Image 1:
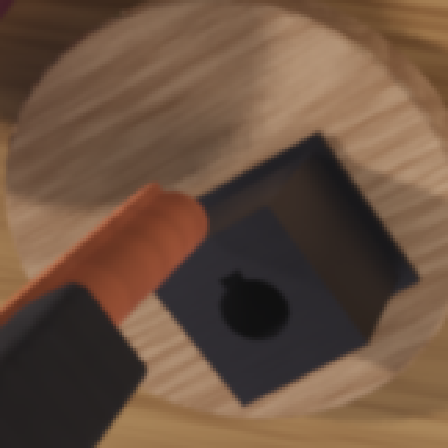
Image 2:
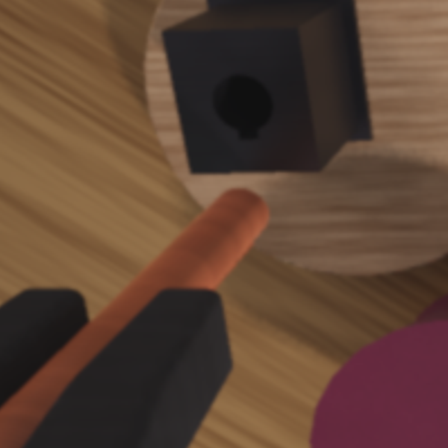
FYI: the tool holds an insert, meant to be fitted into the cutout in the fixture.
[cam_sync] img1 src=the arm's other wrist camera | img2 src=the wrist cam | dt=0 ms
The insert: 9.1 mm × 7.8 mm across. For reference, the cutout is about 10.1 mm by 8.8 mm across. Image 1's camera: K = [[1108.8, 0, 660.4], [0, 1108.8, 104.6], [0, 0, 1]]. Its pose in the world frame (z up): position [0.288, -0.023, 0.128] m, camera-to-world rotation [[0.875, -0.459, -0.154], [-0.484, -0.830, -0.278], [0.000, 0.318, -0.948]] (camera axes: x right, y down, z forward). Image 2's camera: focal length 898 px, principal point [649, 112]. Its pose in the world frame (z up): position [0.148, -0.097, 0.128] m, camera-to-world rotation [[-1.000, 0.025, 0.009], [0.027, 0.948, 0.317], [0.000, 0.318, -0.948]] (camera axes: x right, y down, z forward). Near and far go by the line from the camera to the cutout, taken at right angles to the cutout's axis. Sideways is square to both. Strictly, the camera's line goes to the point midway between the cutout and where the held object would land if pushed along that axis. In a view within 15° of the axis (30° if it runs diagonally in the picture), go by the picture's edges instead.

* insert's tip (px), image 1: [174, 220]
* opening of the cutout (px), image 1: [254, 310]
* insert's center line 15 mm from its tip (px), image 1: [112, 279]
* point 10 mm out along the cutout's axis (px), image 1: [225, 351]
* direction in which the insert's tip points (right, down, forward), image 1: [0.03, -0.32, 0.95]
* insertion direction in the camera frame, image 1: [0.00, -0.32, 0.95]
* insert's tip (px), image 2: [241, 211]
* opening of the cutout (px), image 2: [242, 103]
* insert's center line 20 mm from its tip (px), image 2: [178, 279]
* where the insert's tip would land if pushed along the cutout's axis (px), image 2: [252, 201]
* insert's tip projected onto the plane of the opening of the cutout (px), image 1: [187, 207]
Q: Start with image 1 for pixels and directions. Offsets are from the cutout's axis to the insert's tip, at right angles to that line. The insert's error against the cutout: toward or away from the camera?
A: Toward
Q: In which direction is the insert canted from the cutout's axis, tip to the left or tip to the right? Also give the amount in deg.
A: right, 1 degree
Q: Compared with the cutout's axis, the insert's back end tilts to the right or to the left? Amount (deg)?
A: left, 1 degree
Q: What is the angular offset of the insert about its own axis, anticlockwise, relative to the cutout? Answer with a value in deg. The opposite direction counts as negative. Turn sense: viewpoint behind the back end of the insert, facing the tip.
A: -2
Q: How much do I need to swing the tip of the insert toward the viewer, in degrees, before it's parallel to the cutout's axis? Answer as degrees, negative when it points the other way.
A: -1
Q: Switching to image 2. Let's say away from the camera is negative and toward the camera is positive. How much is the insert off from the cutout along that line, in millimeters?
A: -10 mm
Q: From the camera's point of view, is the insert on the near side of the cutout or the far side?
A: The far side.
